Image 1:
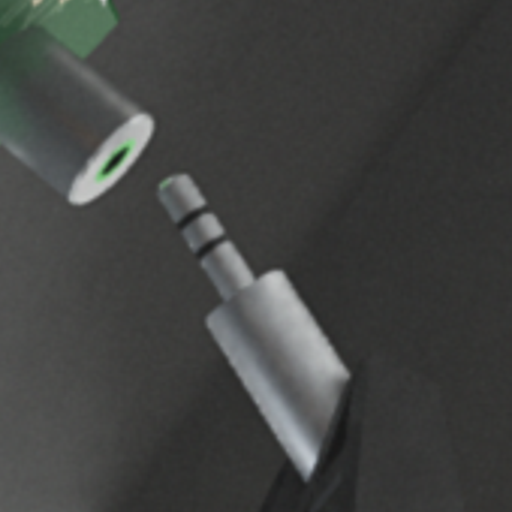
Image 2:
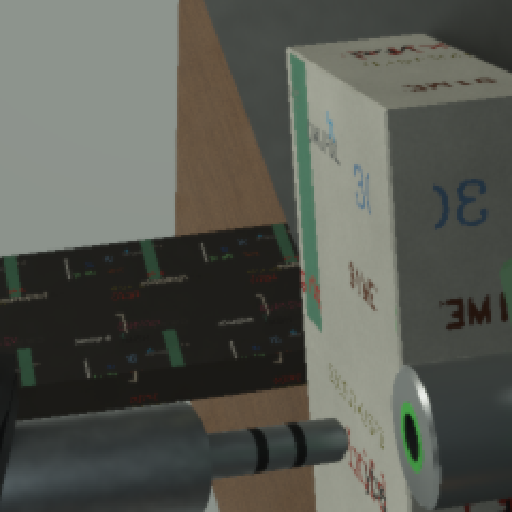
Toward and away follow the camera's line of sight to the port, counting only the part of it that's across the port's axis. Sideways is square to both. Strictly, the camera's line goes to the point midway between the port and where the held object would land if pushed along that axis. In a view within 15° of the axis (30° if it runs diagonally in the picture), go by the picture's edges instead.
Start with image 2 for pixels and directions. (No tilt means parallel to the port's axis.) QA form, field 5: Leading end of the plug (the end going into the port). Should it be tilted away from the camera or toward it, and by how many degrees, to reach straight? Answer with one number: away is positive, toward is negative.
-17°
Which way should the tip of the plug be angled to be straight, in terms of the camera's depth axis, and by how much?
Toward the camera, 17°
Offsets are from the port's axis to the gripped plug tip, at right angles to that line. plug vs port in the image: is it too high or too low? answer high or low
high
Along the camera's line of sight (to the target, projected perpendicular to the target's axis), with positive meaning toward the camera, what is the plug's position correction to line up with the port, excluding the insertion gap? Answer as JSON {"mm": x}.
{"mm": 2.0}
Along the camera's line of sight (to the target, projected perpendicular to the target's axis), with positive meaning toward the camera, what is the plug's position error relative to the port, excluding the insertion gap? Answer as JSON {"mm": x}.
{"mm": -2.0}
